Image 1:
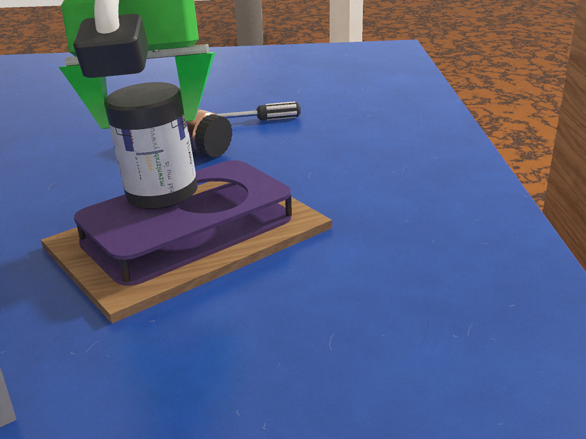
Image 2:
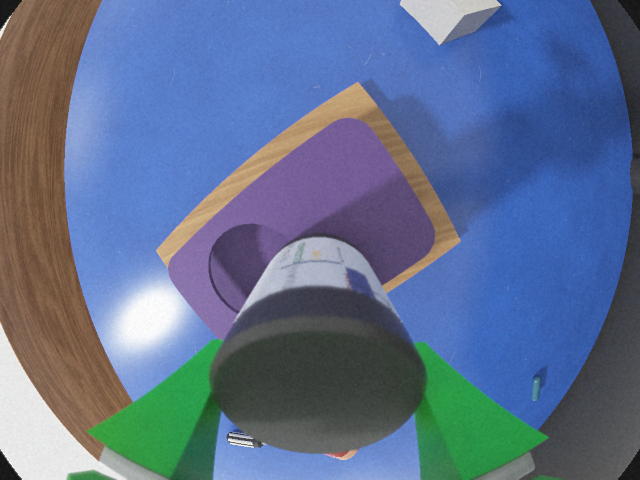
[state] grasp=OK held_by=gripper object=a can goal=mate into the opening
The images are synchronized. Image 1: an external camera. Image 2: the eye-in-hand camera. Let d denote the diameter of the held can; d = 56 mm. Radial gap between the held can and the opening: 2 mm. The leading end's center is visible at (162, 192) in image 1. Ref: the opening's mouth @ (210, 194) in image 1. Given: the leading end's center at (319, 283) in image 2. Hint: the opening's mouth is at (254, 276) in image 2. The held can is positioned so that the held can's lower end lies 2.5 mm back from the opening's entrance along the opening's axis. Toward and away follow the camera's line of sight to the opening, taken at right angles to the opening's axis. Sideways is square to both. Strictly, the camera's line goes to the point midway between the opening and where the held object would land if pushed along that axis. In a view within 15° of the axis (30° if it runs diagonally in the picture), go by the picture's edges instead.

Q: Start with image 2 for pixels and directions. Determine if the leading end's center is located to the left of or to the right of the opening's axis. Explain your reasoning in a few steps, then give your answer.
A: Leading end at (319, 283), opening at (254, 276)
Gap along the axis ≈ 2.5 mm
Pushed straight in, it lands at (319, 281)
Its miss has a component of 61.2 px to the right
Scale that way ≈ 1.81 px/mm
Offset = 61.2 / 1.81 = 33.8 mm
Answer: right
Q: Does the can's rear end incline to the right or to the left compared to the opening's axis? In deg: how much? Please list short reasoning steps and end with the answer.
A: Leading end at (319, 283)
50 mm back along its center line: (318, 340)
If it were straight, that would be at (310, 340)
The difference has a component of 6.9 px to the right
At about 2.81 px/mm, that's 6.9 / 2.81 = 2.5 mm
Its rear end leans asin(2.5 / 50) = 3° that way, so its leading end points to the left
Answer: right, 3°
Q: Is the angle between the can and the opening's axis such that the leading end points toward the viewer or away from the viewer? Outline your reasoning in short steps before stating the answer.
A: Leading end at (319, 283)
50 mm back along its center line: (318, 340)
If it were straight, that would be at (310, 340)
The difference has a component of 3.1 px toward the viewer
At about 2.31 px/mm, that's 3.1 / 2.31 = 1.3 mm
Its rear end leans asin(1.3 / 50) = 1° that way, so its leading end points away from the viewer
Answer: away
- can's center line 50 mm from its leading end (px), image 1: (150, 133)
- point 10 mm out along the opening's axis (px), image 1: (208, 183)
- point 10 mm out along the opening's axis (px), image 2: (248, 283)
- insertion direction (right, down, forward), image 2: [0.06, -0.23, 0.97]
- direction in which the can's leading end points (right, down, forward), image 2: [0.00, -0.23, 0.97]
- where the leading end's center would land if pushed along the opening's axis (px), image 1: (162, 195)
